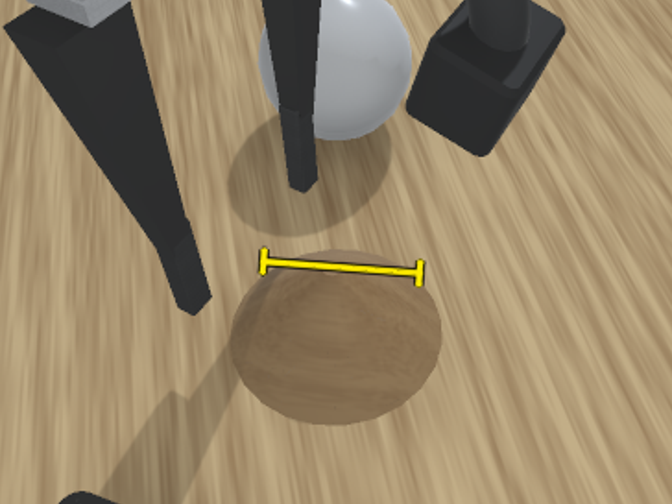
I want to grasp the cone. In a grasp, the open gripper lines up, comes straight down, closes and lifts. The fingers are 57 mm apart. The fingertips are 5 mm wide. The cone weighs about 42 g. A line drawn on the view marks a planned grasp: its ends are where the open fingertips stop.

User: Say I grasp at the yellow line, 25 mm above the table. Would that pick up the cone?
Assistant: No.
